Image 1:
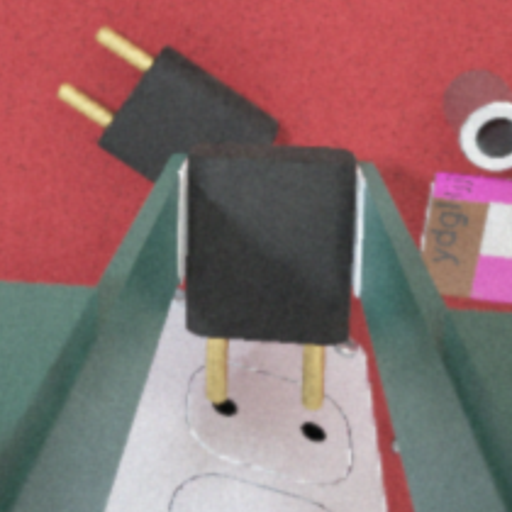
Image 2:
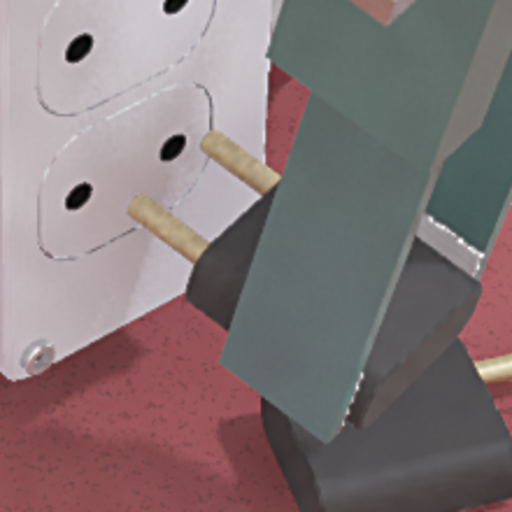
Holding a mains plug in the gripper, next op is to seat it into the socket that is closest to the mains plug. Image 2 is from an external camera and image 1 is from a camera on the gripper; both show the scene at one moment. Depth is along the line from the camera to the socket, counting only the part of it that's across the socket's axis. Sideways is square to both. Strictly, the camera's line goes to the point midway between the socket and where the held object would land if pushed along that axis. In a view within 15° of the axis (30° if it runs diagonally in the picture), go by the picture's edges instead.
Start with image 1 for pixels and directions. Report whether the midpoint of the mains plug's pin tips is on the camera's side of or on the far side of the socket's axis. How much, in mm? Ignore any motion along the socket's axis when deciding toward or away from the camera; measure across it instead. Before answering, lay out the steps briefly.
Image 1: leading end at x=263, y=402, socket at x=269, y=419
Image 2: leading end at x=170, y=170, socket at x=126, y=172
Let g be the gap along the axis, d the offset away from image 1's camera, and s the offset to the right in image 1
s ≈ -2.1 mm
In image 1 it looks 2.5 mm out along the axis: 0.76 g + 0.65 d = 2.5
In image 2 it looks -5.0 mm across the axis (down is positive): 0.72 d + 0.7 s = -5.0
Solving: g = 7.5 mm, d = -4.9 mm
Answer: camera's side, 4.9 mm
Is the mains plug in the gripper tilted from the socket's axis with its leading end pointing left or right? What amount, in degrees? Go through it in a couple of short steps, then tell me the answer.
Leading end at x=263, y=402
50 mm back along its center line: x=271, y=157
If it were straight, that would be at x=342, y=188
The difference has a component of 79.6 px left
At about 5.51 px/mm, that's 79.6 / 5.51 = 14.4 mm
Its tail end leans asin(14.4 / 50) = 17° that way, so its leading end points right
Answer: right, 17 degrees
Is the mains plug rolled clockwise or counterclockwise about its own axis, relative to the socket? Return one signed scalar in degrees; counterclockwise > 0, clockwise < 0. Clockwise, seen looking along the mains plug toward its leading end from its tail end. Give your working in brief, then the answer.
Across its leading end, its midline runs from x=206, y=397 to x=322, y=407
Matched to the socket, that would run from x=205, y=398 to x=322, y=406
So it's rolled about 1° clockwise
Answer: -1
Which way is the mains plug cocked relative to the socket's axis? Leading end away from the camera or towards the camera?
towards
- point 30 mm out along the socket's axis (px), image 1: x=312, y=303
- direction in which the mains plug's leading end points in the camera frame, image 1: [-0.01, 0.99, 0.14]
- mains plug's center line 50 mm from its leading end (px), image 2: x=416, y=353
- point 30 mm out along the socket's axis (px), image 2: x=242, y=277
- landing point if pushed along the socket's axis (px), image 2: x=142, y=144
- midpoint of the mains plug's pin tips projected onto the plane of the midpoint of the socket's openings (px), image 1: x=253, y=430
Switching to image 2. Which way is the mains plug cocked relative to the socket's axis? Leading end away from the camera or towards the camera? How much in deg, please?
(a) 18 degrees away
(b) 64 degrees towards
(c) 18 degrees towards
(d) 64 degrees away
c
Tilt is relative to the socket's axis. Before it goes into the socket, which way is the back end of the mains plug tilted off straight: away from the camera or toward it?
The back end is tilted 18° away from the camera.
